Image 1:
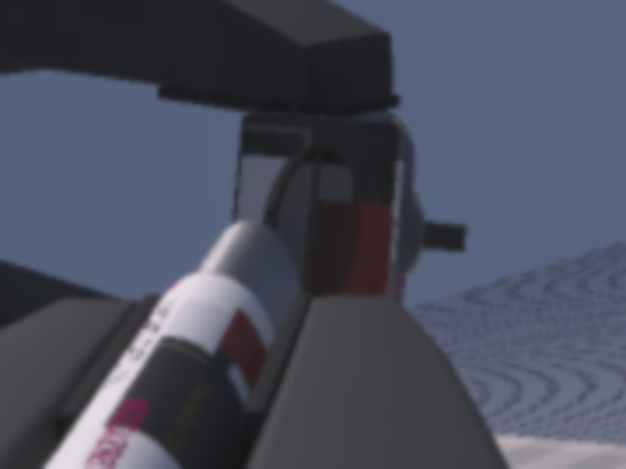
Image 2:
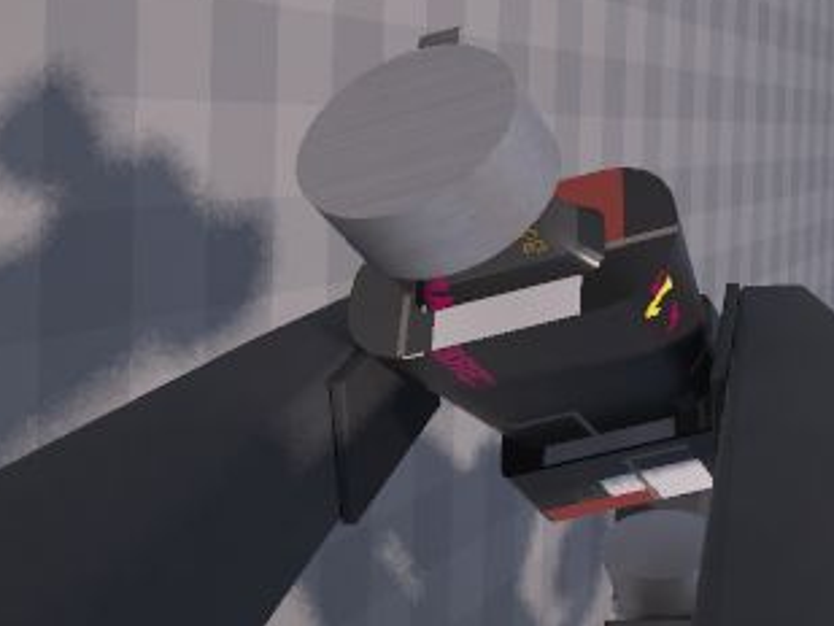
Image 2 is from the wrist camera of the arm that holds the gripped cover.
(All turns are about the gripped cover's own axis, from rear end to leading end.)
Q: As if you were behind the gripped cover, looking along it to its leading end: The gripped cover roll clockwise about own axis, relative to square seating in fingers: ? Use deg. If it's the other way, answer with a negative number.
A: -5
